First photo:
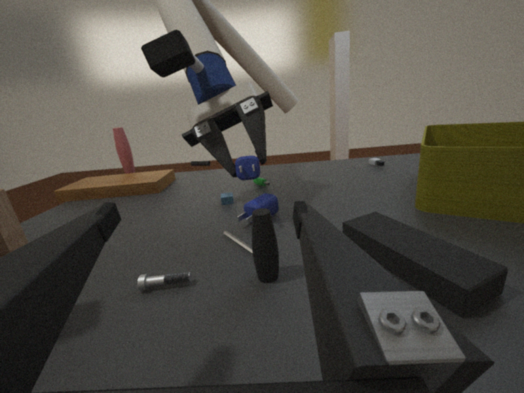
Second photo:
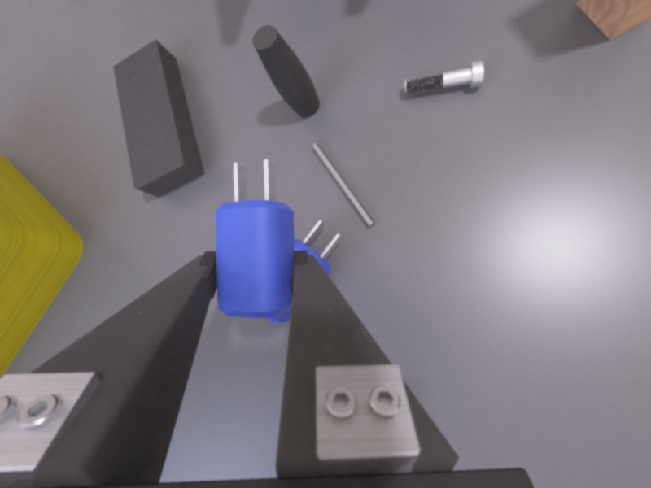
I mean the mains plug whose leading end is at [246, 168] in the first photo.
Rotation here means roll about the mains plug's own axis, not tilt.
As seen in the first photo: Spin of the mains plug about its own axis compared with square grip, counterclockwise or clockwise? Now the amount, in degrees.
clockwise, 20.0°
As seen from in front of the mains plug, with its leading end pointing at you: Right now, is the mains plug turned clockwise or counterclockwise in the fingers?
clockwise
